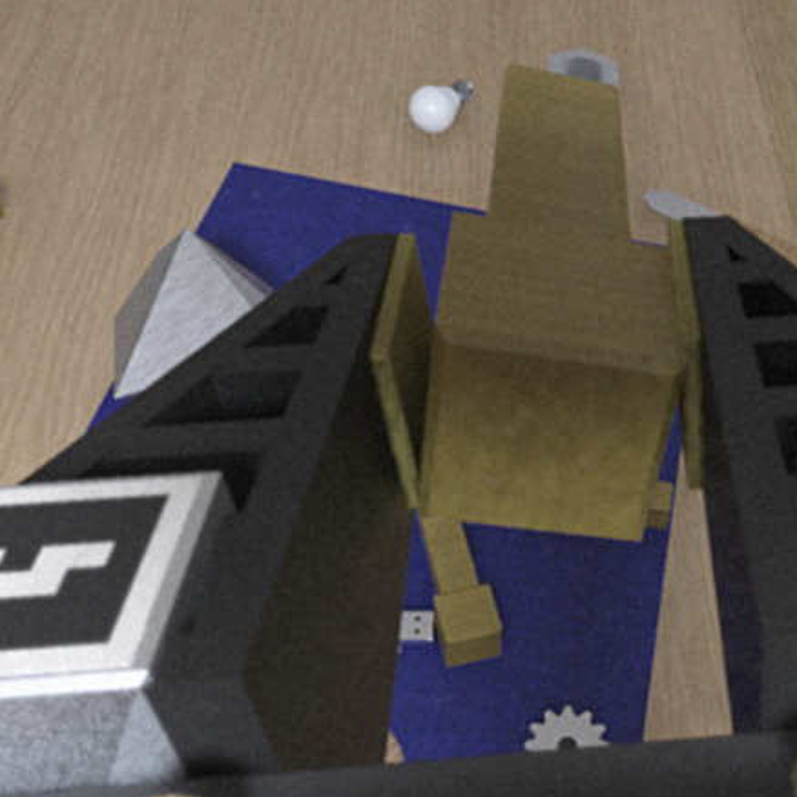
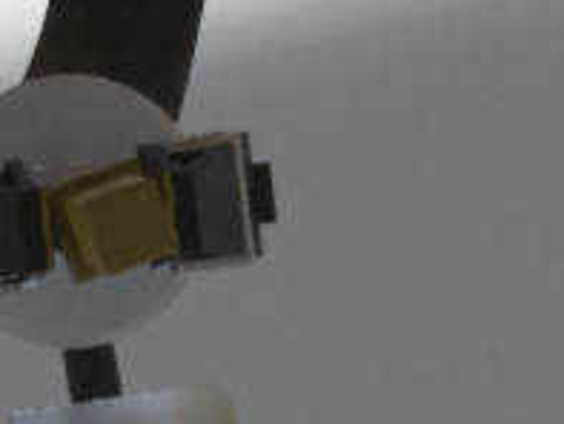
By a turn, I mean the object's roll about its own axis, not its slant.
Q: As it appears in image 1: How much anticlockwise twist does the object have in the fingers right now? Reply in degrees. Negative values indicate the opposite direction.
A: -14

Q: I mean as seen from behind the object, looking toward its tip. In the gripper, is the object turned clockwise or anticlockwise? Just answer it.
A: Clockwise

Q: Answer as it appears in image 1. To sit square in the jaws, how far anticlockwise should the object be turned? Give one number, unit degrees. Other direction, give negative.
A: 14
